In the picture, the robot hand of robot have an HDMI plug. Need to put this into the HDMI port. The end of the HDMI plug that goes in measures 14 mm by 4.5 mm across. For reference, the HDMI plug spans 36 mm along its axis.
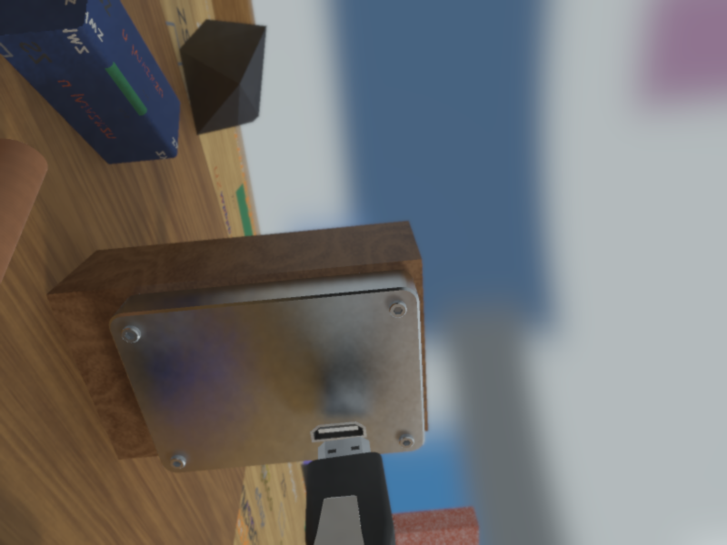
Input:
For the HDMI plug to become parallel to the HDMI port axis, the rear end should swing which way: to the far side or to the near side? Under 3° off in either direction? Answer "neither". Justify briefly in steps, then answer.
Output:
Leading end at (343, 444)
10 mm back along its center line: (345, 472)
If it were straight, that would be at (343, 475)
The difference has a component of 2.1 px to the near side
At about 2.79 px/mm, that's 2.1 / 2.79 = 0.8 mm
Its rear end leans asin(0.8 / 10) = 5° that way, so its leading end points to the far side
Final answer: Far side
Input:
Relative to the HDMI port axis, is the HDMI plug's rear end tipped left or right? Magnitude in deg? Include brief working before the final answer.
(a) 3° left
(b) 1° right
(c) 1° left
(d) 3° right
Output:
Leading end at (343, 444)
10 mm back along its center line: (345, 472)
If it were straight, that would be at (343, 475)
The difference has a component of 2.2 px right
At about 3.94 px/mm, that's 2.2 / 3.94 = 0.6 mm
Its rear end leans asin(0.6 / 10) = 3° that way, so its leading end points left
Final answer: d
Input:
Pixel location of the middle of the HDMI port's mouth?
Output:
(338, 431)
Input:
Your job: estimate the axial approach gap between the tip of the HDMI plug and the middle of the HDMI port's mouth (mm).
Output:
5.6 mm
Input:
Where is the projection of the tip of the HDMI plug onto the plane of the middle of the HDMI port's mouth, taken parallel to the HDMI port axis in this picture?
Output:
(343, 429)
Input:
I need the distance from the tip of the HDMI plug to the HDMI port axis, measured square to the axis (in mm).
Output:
1.7 mm
